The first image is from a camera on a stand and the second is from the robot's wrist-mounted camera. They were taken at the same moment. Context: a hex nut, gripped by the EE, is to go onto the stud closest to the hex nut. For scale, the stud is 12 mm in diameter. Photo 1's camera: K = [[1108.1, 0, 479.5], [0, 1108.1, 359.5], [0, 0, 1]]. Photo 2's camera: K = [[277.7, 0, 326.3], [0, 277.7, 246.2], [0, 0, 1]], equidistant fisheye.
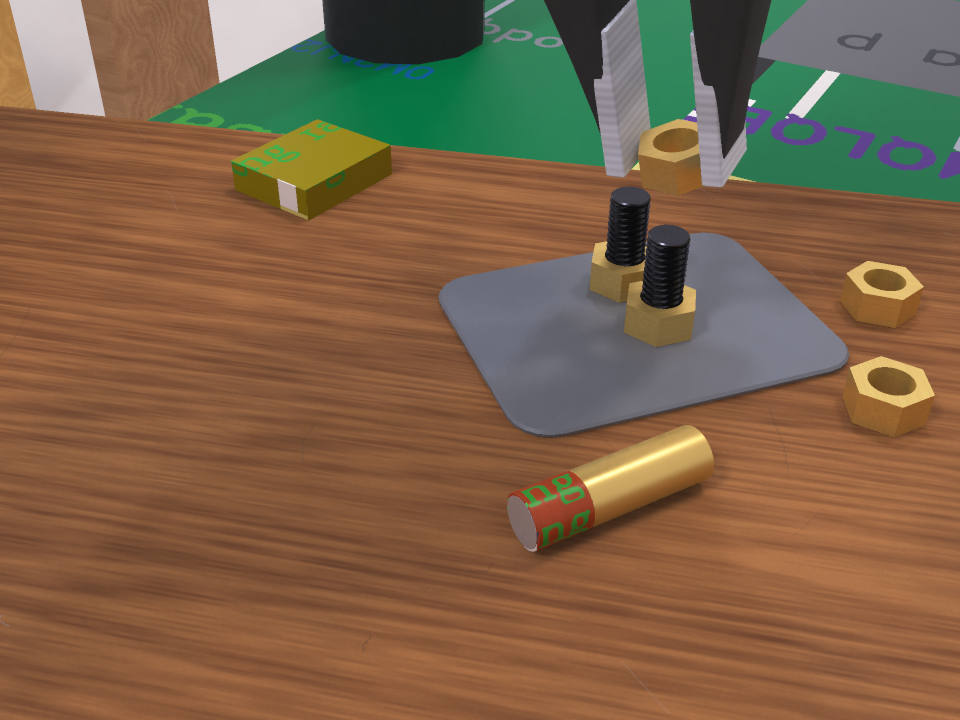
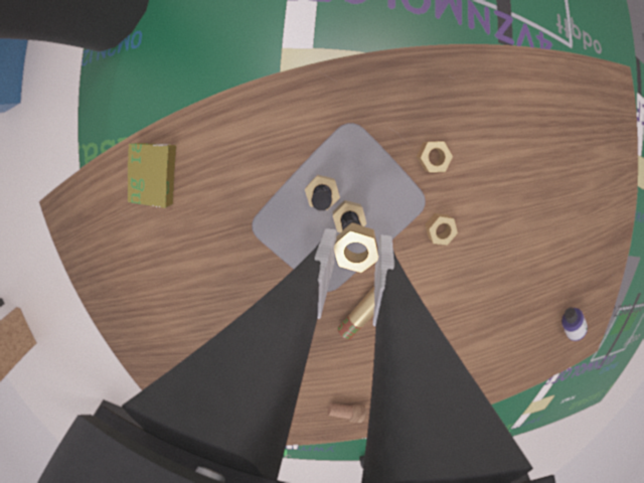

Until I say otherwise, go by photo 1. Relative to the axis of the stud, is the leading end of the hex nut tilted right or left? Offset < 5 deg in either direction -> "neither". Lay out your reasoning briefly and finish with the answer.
Leading end at (679, 173)
10 mm back along its center line: (676, 140)
If it were straight, that would be at (684, 139)
The difference has a component of 7.2 px left
At about 3.9 px/mm, that's 7.2 / 3.9 = 1.8 mm
Its back end leans asin(1.8 / 10) = 10° that way, so its leading end points right
Answer: right
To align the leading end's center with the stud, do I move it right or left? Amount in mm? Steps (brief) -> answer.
Leading end at (679, 173), stud at (669, 234)
Gap along the axis ≈ 18.7 mm
Pushed straight on, it lands at (672, 235)
Its miss has a component of 3.1 px right
Scale that way ≈ 3.68 px/mm
Offset = 3.1 / 3.68 = 0.8 mm
Answer: 0.8 mm left
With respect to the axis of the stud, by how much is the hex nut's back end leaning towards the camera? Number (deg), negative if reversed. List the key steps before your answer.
Leading end at (679, 173)
10 mm back along its center line: (676, 140)
If it were straight, that would be at (684, 139)
The difference has a component of 1.5 px closer to the camera
At about 1.65 px/mm, that's 1.5 / 1.65 = 0.9 mm
Its back end leans asin(0.9 / 10) = 5° that way, so its leading end points farther from the camera
Answer: 5
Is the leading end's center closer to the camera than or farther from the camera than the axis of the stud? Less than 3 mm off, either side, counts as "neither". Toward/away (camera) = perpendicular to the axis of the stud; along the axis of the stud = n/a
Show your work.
Photo 1: leading end at (679, 173), stud at (669, 234)
Photo 2: leading end at (357, 242), stud at (352, 230)
Let g be the gap along the axis, d the offset away from photo 1's camera, and s the offset to the right in photo 1
s ≈ 0.9 mm
In photo 1 it looks 16.1 mm out along the axis: 0.87 g + 0.49 d = 16.1
In photo 2 it looks 6.5 mm out along the axis: 0.33 g - 0.94 d + 0.01 s = 6.5
Solving: g = 18.7 mm, d = -0.3 mm
Answer: neither
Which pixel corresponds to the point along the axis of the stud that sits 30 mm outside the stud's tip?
(681, 133)
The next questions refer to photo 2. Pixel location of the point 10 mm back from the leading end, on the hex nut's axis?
(356, 252)
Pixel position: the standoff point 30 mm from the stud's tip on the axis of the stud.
(357, 251)
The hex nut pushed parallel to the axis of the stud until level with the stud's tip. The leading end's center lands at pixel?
(354, 230)
